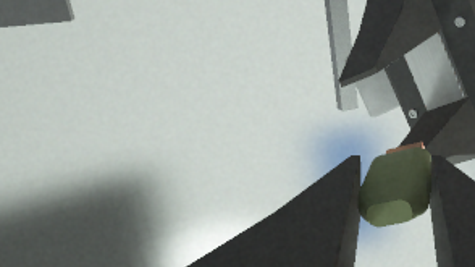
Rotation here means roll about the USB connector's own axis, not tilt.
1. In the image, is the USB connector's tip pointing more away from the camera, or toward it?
away
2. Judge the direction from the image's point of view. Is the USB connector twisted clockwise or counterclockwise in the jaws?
counterclockwise
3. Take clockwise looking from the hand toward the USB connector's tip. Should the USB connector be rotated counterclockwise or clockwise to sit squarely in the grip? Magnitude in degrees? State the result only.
16 deg clockwise
